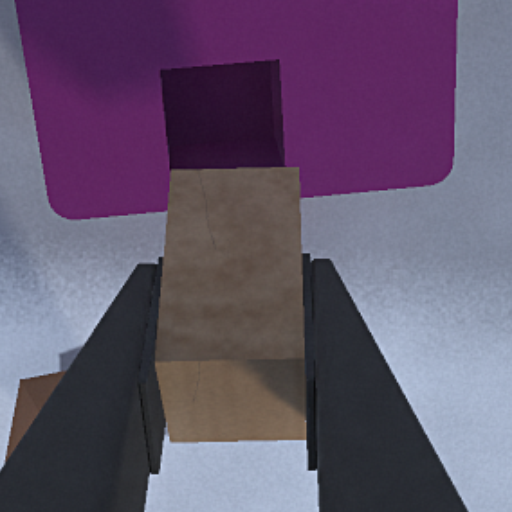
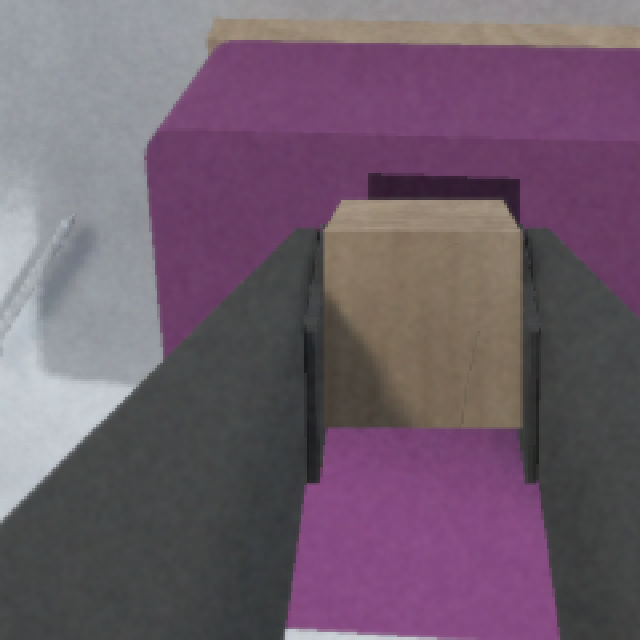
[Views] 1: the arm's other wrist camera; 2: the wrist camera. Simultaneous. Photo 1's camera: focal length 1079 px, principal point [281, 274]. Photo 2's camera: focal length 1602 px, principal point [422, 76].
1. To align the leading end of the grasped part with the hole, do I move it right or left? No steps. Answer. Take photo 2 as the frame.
Right
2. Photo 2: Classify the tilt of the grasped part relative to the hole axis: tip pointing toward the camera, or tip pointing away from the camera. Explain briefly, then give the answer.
Tip at [422, 280]
30 mm back along its center line: [422, 324]
If it were straight, that would be at [383, 432]
The difference has a component of 102.2 px toward the camera
At about 9.2 px/mm, that's 102.2 / 9.2 = 11.1 mm
Its rear end leans asin(11.1 / 30) = 22° that way, so its tip points away from the camera
=> Away
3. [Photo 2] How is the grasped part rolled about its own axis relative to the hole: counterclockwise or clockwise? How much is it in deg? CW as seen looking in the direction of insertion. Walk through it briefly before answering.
Across its tip, its midline runs from [342, 280] to [502, 280]
Matched to the hole, that would run from [342, 280] to [502, 280]
So it's rolled about 0°
=> 0 deg
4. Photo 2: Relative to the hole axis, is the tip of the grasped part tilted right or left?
Left
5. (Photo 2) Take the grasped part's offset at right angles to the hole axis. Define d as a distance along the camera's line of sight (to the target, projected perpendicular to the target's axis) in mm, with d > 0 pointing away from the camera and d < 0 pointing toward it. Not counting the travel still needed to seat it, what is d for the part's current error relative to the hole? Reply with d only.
-6.3
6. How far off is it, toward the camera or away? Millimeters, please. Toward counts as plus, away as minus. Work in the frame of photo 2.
+6.3 mm
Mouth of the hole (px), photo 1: [224, 121]
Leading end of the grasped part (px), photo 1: [238, 213]
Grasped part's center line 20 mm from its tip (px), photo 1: [236, 320]
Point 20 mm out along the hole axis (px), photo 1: [234, 168]
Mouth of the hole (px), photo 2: [444, 244]
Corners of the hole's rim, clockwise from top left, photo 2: [367, 173], [519, 178], [519, 313], [372, 307]
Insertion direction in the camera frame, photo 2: [0.12, -0.36, 0.93]
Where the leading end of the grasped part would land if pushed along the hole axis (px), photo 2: [443, 197]
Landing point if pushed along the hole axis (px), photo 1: [227, 159]
